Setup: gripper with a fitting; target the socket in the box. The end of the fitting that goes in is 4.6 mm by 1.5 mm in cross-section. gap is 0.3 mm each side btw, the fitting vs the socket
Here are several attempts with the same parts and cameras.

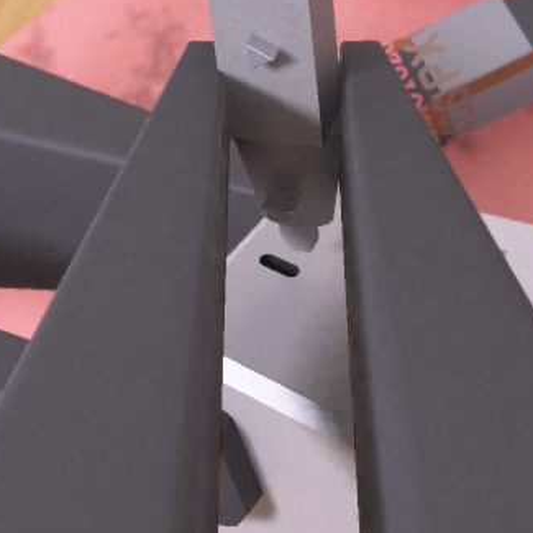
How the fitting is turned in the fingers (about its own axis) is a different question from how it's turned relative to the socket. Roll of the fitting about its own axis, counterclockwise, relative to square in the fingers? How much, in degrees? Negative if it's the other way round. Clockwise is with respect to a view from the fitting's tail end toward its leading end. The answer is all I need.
-18

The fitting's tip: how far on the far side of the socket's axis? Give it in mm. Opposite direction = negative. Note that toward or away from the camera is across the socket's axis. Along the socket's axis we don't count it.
-0.1

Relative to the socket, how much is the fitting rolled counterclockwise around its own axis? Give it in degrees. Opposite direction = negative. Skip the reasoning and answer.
15
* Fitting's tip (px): (301, 248)
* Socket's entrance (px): (279, 265)
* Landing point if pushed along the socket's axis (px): (300, 266)
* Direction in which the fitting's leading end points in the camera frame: [0.10, 0.82, 0.56]
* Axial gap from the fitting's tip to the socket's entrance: 2.9 mm

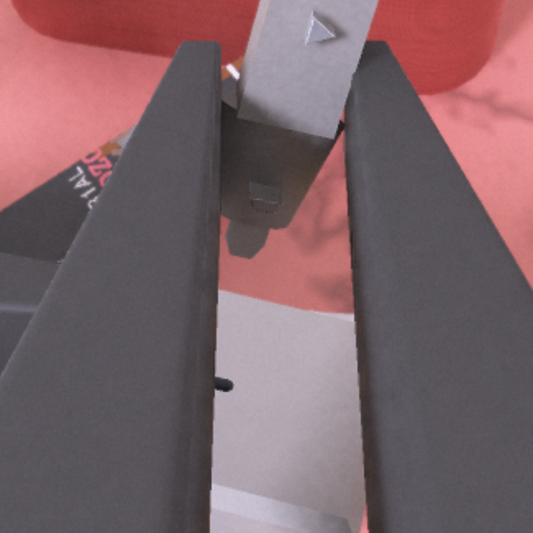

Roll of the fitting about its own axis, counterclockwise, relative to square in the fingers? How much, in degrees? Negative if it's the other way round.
2

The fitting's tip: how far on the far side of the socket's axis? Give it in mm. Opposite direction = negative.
-0.4

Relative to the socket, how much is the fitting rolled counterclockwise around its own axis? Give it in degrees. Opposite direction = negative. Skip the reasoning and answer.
13
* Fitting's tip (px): (240, 255)
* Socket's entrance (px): (212, 382)
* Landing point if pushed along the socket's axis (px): (223, 386)
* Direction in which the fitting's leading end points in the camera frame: [-0.26, 0.88, 0.40]
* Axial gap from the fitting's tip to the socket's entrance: 20.5 mm

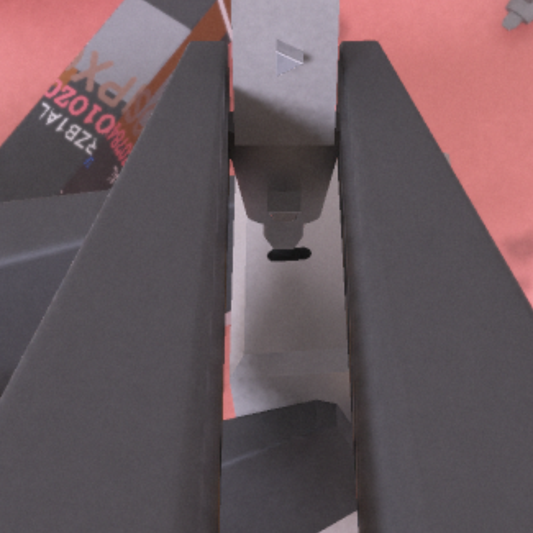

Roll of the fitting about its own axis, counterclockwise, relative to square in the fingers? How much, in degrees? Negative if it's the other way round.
0

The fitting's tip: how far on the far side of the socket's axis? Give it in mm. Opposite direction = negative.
-1.2

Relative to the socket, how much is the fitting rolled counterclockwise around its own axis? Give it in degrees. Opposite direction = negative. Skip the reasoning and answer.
0
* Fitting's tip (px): (283, 246)
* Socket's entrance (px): (289, 254)
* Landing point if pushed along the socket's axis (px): (285, 262)
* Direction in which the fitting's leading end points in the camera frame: [0.00, 0.81, 0.59]
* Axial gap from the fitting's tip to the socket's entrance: 2.5 mm

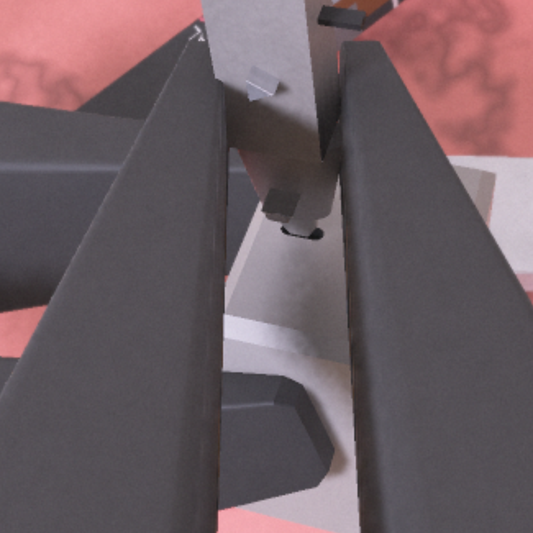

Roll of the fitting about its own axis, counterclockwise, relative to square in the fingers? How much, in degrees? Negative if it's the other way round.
-18

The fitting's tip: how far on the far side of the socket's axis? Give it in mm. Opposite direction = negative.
-1.3

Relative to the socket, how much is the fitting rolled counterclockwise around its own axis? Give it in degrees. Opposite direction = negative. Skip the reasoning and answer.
-2
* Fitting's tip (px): (299, 232)
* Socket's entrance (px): (302, 231)
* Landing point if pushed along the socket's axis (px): (299, 238)
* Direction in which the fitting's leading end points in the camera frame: [0.10, 0.70, 0.71]
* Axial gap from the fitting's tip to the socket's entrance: 1.1 mm

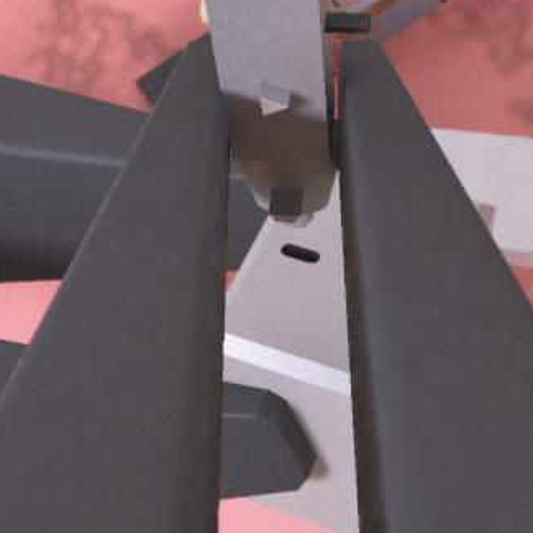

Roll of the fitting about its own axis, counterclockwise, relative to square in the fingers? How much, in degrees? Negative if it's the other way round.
-6

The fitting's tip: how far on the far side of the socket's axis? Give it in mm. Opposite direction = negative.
-4.4

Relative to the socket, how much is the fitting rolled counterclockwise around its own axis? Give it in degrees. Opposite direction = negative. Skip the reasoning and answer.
16
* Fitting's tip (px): (295, 224)
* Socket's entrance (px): (300, 253)
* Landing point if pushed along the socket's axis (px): (296, 281)
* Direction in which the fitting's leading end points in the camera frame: [0.08, 0.64, 0.76]
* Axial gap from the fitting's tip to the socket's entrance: 10.7 mm
